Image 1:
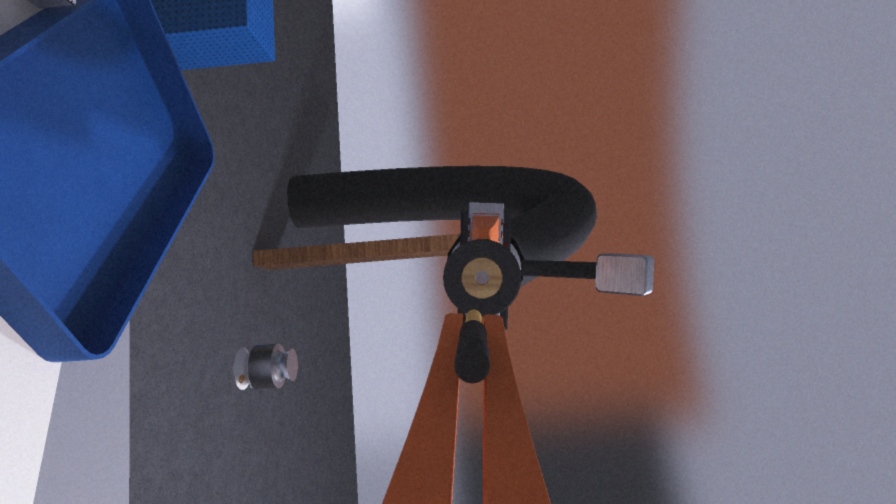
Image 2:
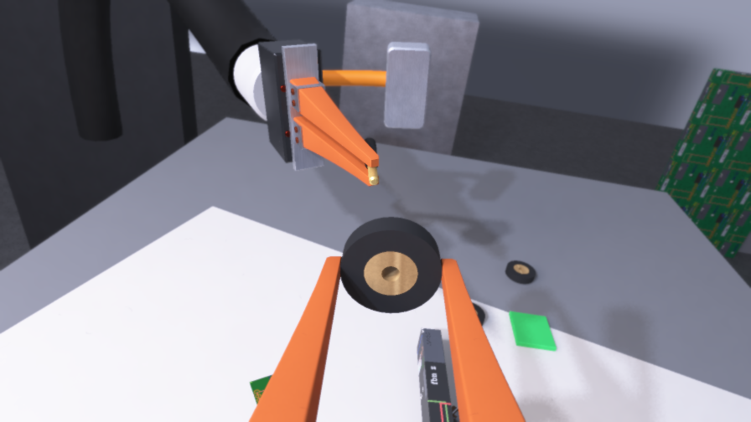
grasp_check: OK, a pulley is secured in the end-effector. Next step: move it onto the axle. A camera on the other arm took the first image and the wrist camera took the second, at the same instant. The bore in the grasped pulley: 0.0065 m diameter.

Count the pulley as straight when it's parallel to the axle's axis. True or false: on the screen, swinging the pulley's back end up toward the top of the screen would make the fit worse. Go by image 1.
False

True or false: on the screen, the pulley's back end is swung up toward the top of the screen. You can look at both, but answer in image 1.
False

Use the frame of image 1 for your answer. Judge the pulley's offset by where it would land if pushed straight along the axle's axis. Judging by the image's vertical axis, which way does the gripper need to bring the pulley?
Down

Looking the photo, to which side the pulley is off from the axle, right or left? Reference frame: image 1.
Right

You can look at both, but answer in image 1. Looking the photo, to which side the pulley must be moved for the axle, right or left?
Left
